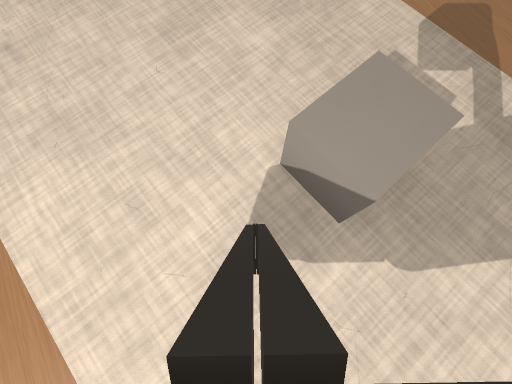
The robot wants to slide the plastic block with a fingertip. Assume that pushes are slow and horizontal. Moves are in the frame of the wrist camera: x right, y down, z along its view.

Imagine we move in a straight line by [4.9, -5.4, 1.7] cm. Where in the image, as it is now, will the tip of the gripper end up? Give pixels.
[325, 154]

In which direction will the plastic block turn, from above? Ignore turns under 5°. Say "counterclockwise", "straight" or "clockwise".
clockwise

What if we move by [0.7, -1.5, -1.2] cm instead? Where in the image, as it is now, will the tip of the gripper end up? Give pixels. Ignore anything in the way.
[266, 214]
